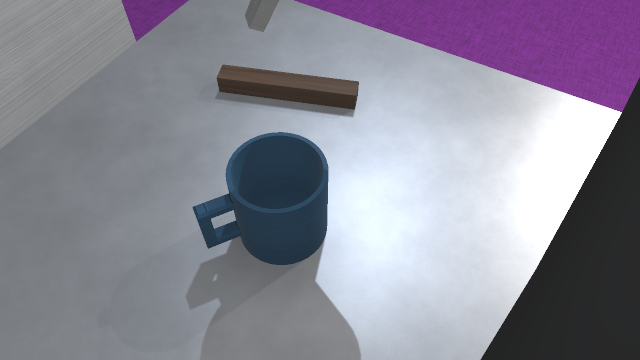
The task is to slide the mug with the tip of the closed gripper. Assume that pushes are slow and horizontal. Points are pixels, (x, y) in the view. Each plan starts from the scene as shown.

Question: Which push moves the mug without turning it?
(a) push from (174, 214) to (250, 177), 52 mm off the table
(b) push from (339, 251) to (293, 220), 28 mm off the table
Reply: (b)
